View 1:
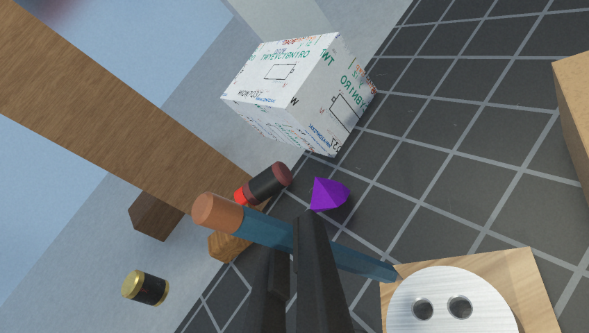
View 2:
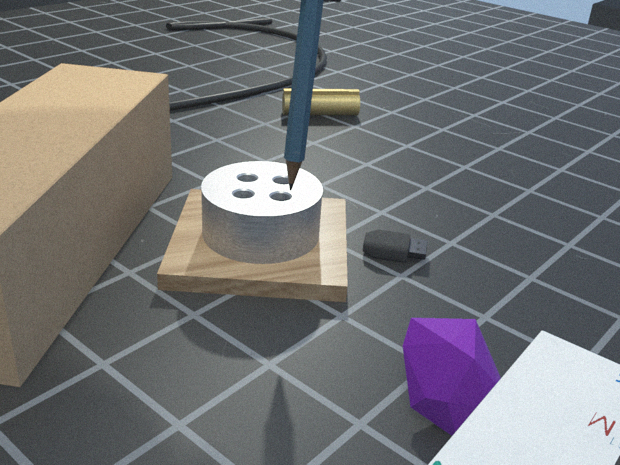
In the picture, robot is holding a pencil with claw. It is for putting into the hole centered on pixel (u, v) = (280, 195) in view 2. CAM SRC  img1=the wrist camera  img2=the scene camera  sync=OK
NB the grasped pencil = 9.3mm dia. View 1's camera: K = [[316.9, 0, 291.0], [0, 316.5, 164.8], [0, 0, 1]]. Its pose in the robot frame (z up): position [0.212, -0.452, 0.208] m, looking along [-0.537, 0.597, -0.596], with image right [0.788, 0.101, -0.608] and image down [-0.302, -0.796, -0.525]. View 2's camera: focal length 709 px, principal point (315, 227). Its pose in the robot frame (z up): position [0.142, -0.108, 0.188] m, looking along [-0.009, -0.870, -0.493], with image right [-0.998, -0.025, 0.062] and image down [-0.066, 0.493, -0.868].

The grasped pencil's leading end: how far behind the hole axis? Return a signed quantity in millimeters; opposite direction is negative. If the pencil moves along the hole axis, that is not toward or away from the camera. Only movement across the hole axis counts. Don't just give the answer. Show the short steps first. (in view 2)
View 2: leading end at (290, 190), hole at (280, 195)
View 1: leading end at (402, 279), hole at (422, 309)
Let g be the gap along the axis, d the offset away from view 2's camera, and s the offset to the right in view 2
s ≈ 4.5 mm
In view 2 it looks 2.7 mm out along the axis: 0.89 g + 0.46 d = 2.7
In view 1 it looks 14.5 mm out along the axis: 0.38 g - 0.6 d + 0.7 s = 14.5
Solving: g = 9.7 mm, d = -12.8 mm
Answer: -12.8
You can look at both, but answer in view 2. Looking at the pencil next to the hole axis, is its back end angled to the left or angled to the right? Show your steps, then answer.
Leading end at (290, 190)
50 mm back along its center line: (303, 79)
If it were straight, that would be at (295, 83)
The difference has a component of 7.3 px to the right
At about 2.37 px/mm, that's 7.3 / 2.37 = 3.1 mm
Its back end leans asin(3.1 / 50) = 4° that way, so its leading end points to the left
Answer: right
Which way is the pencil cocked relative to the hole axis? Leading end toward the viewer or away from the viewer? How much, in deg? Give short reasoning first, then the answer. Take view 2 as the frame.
If it were straight, the pencil would be seen about 63° from end-on
It's seen about 72° from end-on
Its back end leans 72 - 63 = 9° away from the viewer, so its leading end points toward the viewer
Answer: toward, 9 degrees
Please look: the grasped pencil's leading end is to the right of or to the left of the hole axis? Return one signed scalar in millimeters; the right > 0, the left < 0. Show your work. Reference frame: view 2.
Leading end at (290, 190), hole at (280, 195)
Gap along the axis ≈ 9.6 mm
Pushed straight in, it lands at (289, 209)
Its miss has a component of 9.7 px to the right
Scale that way ≈ 2.15 px/mm
Offset = 9.7 / 2.15 = 4.5 mm
Answer: 4.5
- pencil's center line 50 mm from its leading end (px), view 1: (350, 260)
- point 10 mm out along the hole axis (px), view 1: (414, 303)
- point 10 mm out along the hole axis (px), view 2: (281, 176)
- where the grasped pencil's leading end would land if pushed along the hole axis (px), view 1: (409, 284)
